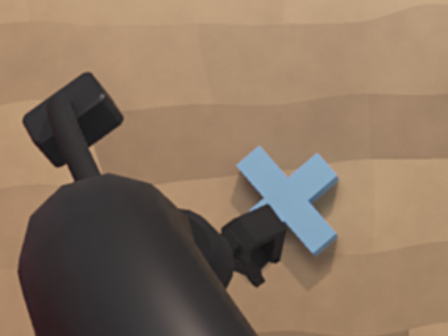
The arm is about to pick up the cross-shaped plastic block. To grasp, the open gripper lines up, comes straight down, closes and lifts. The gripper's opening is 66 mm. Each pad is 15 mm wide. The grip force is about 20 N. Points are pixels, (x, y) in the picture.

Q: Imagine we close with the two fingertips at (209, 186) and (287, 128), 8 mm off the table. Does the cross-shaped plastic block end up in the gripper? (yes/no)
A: yes
